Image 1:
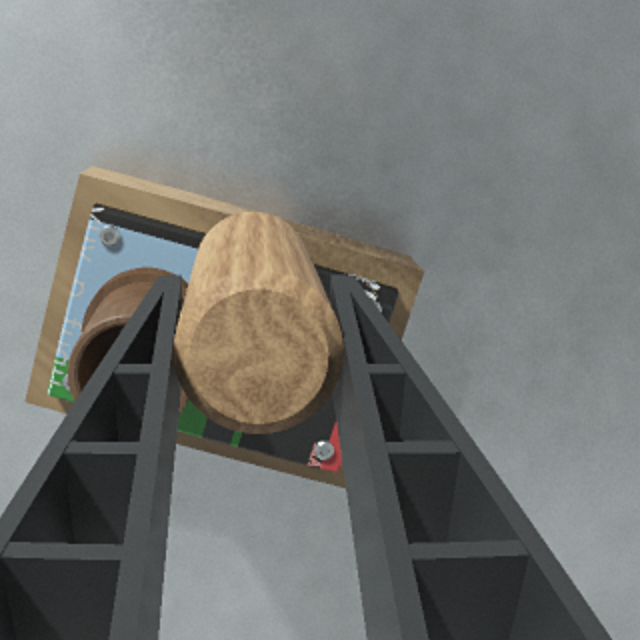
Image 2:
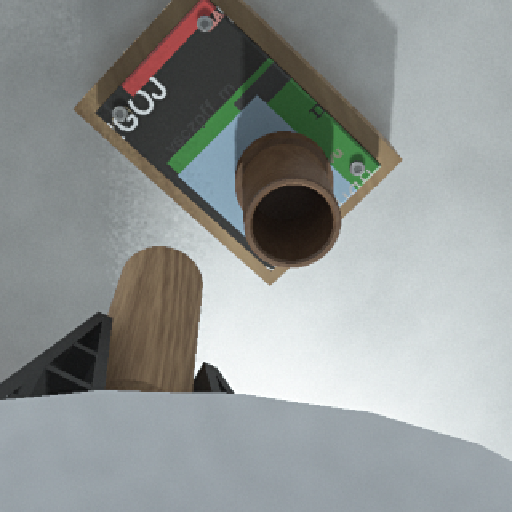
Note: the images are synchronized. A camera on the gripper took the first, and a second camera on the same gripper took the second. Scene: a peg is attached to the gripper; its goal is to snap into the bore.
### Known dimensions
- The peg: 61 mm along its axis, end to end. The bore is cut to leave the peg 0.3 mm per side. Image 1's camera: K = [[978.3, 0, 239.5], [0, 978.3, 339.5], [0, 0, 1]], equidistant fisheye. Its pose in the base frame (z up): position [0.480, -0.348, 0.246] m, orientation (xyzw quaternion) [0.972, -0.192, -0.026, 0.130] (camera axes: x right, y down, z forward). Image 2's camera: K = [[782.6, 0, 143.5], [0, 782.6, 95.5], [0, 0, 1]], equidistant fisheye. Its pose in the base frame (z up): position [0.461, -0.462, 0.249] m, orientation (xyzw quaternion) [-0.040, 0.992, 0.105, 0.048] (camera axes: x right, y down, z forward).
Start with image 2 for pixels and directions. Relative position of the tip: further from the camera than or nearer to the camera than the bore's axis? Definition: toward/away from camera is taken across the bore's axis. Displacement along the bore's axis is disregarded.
further

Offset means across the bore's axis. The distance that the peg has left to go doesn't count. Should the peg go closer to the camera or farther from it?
Closer

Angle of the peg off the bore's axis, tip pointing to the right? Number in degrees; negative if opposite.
1

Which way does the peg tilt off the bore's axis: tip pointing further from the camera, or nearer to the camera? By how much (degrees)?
nearer, 1 degree

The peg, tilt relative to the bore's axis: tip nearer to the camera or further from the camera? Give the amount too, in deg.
nearer, 1 degree
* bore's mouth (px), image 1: [129, 377]
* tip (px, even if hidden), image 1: [252, 266]
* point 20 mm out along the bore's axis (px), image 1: [117, 411]
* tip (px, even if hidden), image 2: [162, 280]
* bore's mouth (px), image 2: [292, 224]
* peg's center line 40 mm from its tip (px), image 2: [143, 368]
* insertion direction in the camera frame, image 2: [0.10, -0.21, 0.97]
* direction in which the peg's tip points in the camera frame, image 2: [0.11, -0.22, 0.97]
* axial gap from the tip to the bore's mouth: 11.8 mm
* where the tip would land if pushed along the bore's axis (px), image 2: [165, 260]
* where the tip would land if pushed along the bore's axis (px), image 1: [251, 254]

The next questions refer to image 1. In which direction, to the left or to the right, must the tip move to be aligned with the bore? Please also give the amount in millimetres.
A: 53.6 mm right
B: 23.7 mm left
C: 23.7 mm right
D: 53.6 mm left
B

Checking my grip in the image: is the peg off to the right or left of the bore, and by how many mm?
Right, 23.7 mm
